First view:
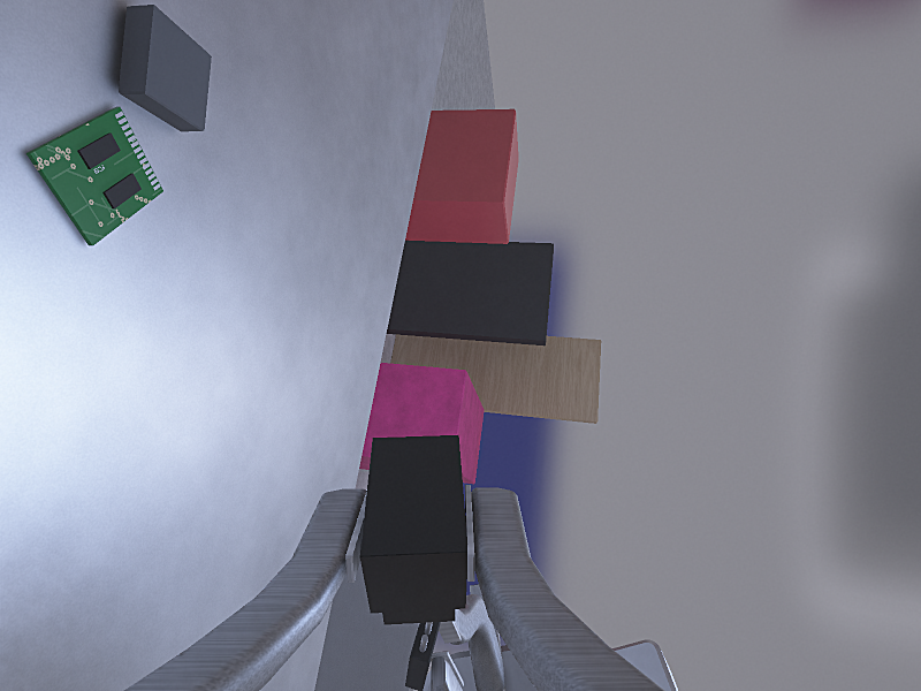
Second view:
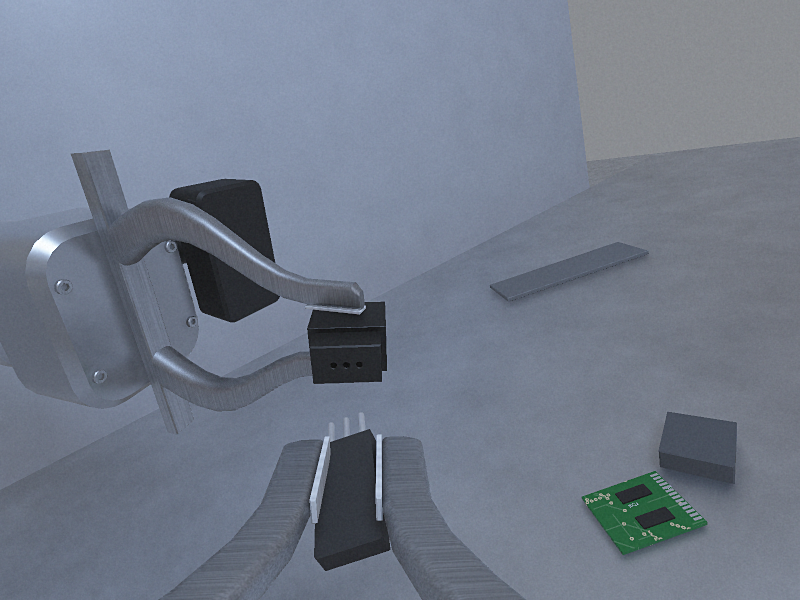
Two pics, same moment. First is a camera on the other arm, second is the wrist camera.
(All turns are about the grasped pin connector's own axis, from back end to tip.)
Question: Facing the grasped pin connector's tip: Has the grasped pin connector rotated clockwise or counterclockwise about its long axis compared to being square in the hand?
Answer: clockwise
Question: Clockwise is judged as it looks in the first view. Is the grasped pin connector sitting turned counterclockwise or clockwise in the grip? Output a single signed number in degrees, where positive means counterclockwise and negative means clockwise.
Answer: -17
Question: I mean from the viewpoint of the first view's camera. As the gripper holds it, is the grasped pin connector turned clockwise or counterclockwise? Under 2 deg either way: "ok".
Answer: clockwise
